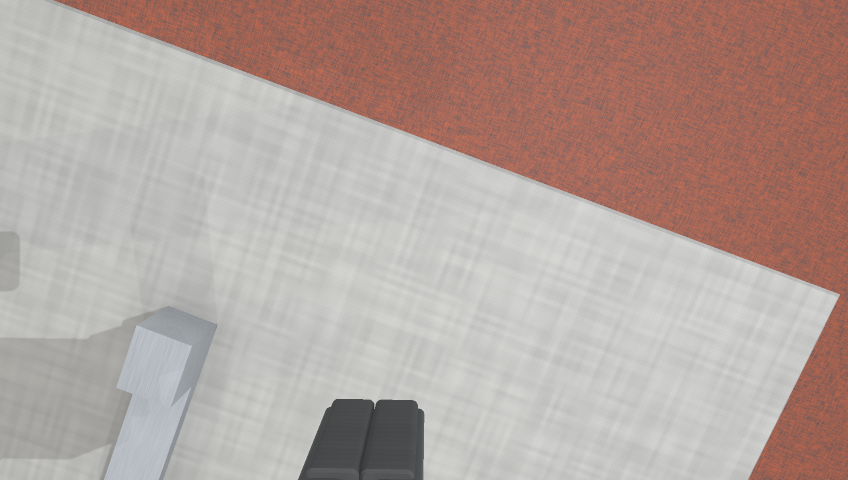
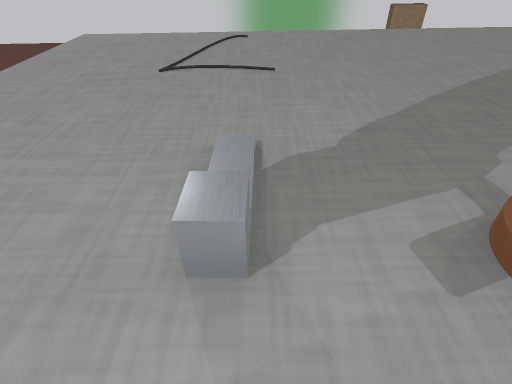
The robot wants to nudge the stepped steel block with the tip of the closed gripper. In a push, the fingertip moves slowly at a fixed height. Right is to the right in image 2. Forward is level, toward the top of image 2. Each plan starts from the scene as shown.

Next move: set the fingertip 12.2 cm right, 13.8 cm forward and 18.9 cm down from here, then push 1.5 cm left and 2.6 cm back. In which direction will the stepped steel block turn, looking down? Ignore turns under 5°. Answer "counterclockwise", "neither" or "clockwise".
neither

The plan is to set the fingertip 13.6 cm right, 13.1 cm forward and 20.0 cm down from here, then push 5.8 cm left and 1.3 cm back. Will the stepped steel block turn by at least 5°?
No.

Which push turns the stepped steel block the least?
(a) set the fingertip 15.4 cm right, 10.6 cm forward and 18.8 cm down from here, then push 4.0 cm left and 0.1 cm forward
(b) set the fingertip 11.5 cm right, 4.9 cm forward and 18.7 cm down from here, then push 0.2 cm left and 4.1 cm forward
(b)

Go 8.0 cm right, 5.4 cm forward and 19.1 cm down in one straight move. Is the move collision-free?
Yes

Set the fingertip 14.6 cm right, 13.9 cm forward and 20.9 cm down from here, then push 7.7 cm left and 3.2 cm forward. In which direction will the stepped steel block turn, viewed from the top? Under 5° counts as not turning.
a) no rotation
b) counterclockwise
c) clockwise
b

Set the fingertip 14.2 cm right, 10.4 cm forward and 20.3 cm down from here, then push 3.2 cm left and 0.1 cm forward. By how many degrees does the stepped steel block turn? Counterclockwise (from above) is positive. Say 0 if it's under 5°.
-19

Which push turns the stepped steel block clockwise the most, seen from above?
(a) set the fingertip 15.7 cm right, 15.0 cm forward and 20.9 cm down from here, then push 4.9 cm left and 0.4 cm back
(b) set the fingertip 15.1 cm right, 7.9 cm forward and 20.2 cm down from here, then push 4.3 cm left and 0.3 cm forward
(b)

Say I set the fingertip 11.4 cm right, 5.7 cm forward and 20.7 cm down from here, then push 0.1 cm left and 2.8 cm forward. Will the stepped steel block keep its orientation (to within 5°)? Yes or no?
Yes

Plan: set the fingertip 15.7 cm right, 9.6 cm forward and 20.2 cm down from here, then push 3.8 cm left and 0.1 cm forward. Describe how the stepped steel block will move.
It slides, and turns clockwise by about 15° (seen from above).

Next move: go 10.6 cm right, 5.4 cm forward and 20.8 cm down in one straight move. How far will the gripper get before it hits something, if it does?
All the way

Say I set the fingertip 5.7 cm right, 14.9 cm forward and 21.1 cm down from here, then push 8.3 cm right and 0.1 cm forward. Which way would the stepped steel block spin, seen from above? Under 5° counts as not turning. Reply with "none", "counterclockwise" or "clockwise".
clockwise

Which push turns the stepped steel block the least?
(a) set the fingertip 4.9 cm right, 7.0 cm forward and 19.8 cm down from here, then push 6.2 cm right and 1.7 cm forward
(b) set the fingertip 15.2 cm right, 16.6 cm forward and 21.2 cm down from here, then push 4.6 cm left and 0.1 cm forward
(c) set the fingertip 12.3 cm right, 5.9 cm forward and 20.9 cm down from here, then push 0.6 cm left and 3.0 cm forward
(c)
